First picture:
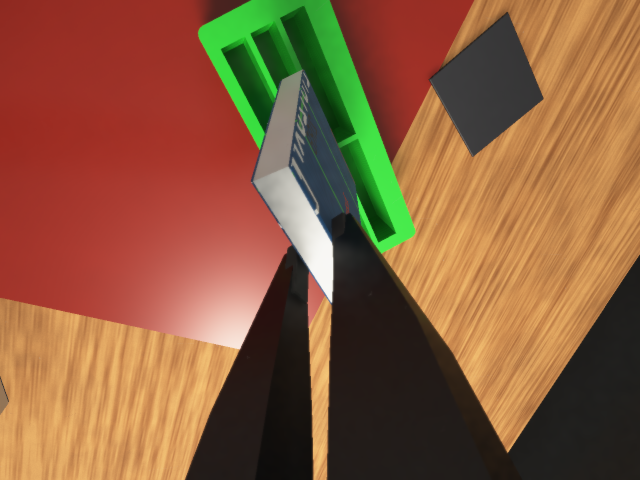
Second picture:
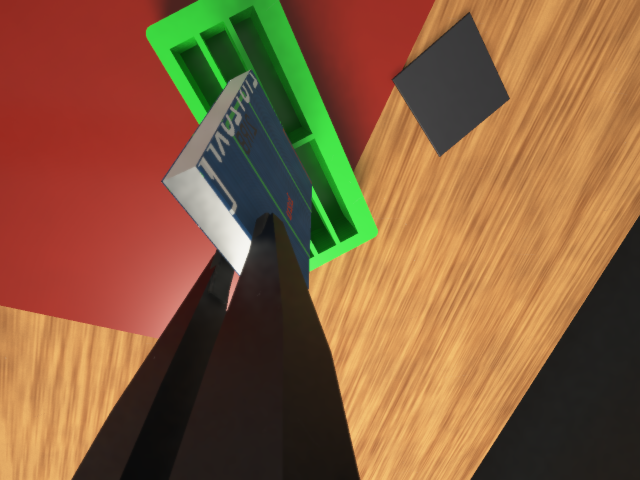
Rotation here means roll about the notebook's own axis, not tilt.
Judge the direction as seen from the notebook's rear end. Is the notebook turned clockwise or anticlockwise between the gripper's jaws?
Clockwise
